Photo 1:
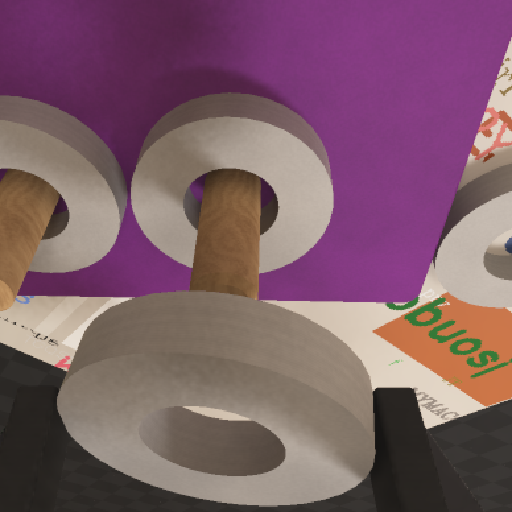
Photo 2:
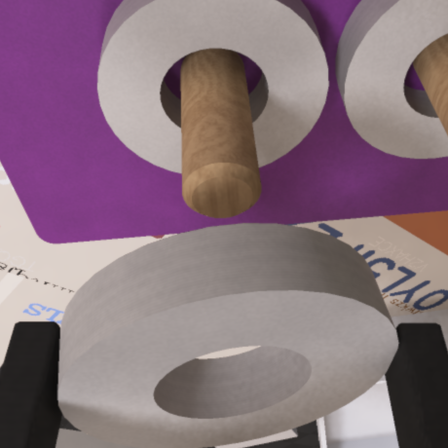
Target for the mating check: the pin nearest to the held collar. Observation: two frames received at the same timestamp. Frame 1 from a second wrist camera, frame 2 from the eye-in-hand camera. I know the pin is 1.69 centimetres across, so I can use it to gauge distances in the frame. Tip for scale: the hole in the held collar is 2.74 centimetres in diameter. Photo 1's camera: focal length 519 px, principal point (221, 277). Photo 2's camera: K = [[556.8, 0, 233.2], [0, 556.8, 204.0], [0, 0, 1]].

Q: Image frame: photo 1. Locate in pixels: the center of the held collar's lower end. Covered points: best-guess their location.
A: (221, 386)

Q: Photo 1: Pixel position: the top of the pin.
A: (222, 302)

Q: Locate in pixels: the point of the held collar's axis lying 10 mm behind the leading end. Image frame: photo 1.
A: (213, 433)

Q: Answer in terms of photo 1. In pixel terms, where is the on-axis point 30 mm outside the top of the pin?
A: (213, 416)

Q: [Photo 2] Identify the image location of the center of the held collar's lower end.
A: (222, 323)

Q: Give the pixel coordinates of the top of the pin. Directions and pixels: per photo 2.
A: (222, 198)

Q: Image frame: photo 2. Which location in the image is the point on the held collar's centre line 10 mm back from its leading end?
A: (231, 373)

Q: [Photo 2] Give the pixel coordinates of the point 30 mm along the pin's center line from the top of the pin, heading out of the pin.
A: (232, 324)

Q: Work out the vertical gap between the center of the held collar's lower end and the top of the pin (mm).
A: 26.3

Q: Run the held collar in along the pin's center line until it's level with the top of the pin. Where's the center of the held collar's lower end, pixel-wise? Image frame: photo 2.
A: (215, 216)

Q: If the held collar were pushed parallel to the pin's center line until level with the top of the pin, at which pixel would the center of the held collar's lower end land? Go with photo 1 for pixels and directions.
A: (229, 287)

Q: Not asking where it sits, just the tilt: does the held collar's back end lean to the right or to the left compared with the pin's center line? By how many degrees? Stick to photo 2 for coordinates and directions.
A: 6° right

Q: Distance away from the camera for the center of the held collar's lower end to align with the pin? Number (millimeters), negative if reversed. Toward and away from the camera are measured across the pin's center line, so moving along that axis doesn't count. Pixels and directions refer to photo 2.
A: -5.6

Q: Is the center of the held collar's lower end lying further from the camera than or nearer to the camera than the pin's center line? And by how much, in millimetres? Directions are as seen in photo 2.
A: 5.6 mm further

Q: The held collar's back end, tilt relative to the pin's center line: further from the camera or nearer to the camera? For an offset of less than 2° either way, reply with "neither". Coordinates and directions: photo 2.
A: neither
